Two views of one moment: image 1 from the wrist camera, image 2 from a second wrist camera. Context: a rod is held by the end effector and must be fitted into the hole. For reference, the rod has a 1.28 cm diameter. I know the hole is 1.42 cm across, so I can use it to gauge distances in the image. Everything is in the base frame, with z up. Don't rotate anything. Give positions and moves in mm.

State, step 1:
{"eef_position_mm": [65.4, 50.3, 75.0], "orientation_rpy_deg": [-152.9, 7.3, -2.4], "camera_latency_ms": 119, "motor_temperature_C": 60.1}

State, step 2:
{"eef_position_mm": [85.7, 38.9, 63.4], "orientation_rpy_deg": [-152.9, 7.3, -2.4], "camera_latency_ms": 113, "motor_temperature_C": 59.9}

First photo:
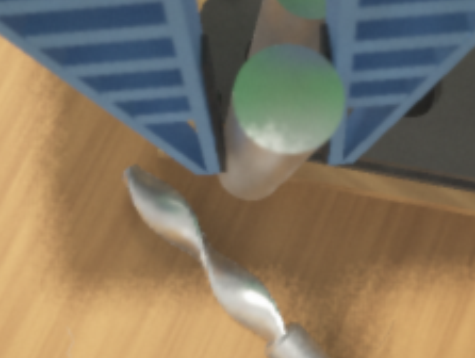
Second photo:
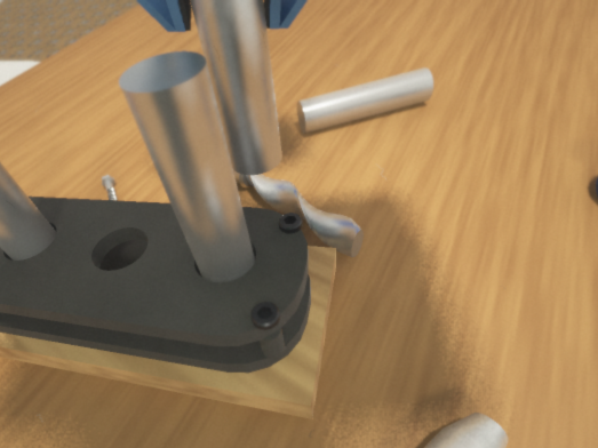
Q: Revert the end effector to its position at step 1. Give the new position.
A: [65.4, 50.3, 75.0]
